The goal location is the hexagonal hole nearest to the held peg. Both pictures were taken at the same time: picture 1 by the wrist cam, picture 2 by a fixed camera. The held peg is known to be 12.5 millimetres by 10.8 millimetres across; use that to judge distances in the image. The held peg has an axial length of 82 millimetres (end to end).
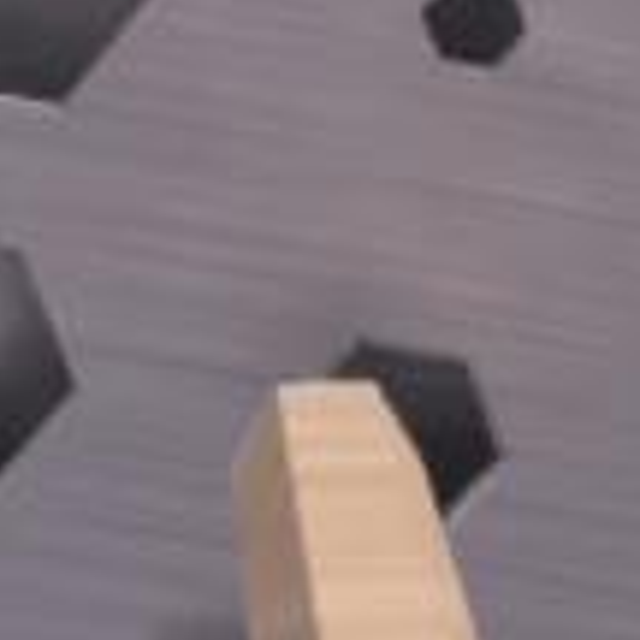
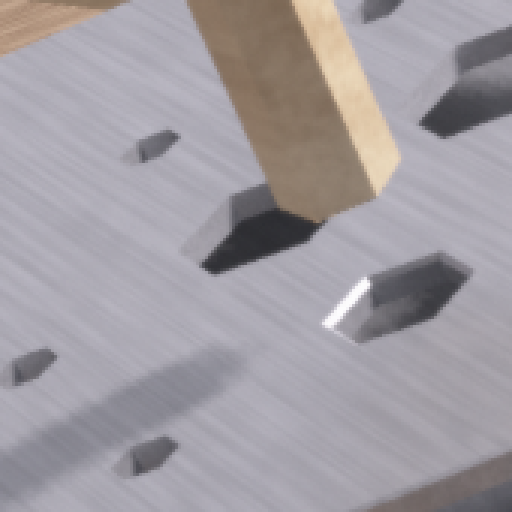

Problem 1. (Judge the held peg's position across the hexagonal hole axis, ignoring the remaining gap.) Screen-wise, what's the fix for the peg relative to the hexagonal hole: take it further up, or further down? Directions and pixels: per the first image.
Take it further down on the screen.
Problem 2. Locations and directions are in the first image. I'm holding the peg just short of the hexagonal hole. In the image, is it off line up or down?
up
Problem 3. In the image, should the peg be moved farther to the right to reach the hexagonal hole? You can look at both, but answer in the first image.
Yes
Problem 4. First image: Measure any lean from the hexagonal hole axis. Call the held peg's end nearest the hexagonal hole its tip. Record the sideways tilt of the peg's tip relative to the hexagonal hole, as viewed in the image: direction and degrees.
Left, 5.0°
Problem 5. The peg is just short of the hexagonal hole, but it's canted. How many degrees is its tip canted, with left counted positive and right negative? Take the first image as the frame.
+5.0°
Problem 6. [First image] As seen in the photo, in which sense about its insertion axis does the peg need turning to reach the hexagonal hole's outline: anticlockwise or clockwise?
clockwise
